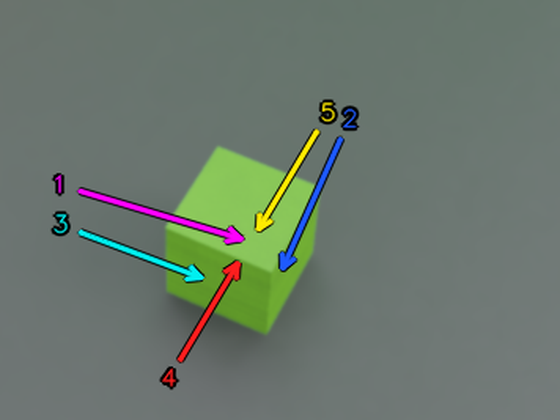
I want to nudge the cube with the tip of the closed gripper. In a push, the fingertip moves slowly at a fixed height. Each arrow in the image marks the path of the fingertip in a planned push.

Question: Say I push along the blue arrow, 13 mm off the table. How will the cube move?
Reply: It slides, and turns clockwise by about 40° (seen from above).
